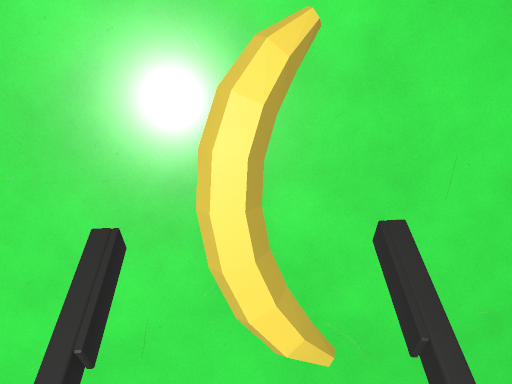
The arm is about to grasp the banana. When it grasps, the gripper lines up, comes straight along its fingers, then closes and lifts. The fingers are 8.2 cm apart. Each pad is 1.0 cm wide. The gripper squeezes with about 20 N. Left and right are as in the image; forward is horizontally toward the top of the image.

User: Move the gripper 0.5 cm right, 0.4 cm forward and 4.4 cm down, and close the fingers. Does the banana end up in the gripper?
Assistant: Yes.
